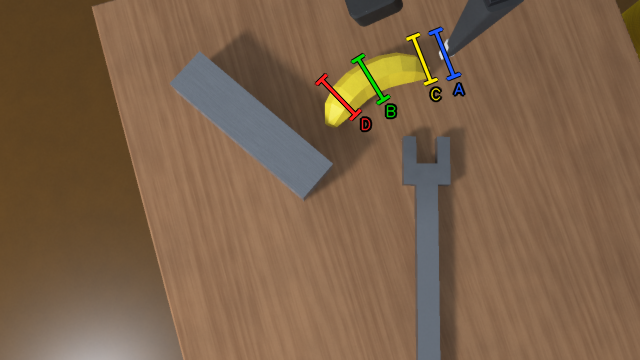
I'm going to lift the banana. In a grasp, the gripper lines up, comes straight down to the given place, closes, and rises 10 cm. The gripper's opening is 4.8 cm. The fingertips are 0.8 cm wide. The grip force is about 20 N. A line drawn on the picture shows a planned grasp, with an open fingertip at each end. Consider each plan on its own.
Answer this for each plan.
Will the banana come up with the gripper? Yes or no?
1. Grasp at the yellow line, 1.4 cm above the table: No
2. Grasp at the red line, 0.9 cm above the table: Yes
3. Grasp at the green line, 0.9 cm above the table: Yes
